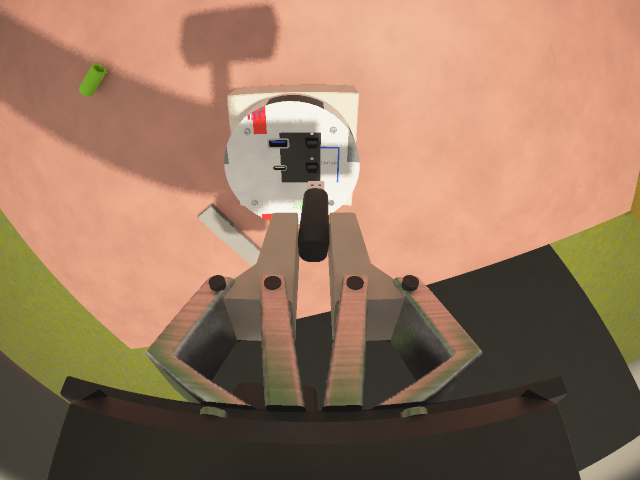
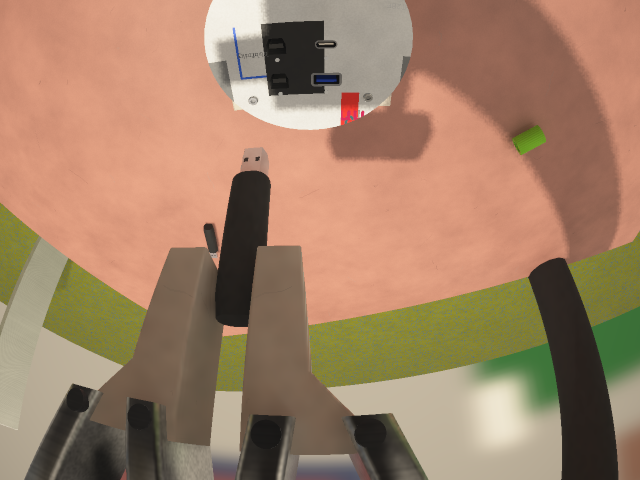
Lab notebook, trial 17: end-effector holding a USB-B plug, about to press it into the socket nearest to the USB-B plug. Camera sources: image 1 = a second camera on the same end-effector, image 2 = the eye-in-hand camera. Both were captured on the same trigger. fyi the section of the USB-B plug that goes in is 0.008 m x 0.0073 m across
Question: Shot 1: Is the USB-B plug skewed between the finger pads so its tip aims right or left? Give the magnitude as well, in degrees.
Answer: 2° right
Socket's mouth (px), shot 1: (312, 143)
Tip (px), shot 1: (316, 187)
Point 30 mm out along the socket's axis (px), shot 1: (311, 160)
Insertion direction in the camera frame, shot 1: [0.00, -0.62, 0.78]
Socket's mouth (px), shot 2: (279, 81)
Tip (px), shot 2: (255, 155)
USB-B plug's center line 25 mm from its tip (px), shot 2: (247, 217)
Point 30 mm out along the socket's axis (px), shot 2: (272, 109)
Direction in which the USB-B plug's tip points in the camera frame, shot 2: [-0.03, -0.84, 0.54]
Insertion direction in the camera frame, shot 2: [0.00, -0.80, 0.60]
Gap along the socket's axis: 62.3 mm
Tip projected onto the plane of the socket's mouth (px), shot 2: (274, 80)
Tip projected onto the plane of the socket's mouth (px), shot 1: (315, 144)
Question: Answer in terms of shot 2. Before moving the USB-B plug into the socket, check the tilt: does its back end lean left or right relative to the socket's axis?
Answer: Right
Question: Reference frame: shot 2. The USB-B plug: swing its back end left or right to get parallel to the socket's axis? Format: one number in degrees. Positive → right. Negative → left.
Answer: -3
